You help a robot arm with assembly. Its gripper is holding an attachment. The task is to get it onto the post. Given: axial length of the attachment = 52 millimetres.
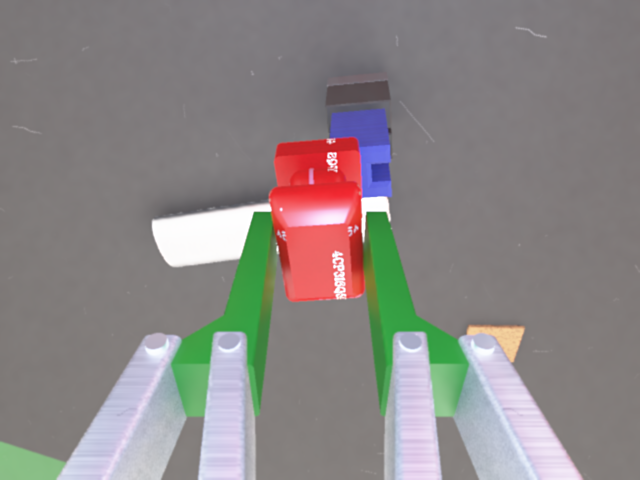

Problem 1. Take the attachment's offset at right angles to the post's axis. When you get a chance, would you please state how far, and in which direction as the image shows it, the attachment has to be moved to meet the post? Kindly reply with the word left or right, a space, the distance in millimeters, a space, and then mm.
right 15.5 mm

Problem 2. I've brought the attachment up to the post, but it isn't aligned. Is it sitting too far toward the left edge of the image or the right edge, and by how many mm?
The left edge, 15.5 mm

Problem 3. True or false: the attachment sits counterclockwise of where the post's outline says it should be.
False.

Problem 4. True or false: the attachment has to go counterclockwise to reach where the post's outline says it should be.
True.

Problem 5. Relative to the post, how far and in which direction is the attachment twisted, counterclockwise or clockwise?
It's twisted 1.7° clockwise.

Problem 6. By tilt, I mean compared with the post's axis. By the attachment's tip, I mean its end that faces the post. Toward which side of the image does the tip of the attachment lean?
Left

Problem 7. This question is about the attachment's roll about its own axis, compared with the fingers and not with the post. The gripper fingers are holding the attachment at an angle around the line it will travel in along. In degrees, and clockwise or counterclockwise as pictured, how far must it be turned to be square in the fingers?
5.0 degrees, clockwise

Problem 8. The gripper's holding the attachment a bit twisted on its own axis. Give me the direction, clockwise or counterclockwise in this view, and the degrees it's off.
Counterclockwise, 5.0°

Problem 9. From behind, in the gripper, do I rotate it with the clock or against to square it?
with
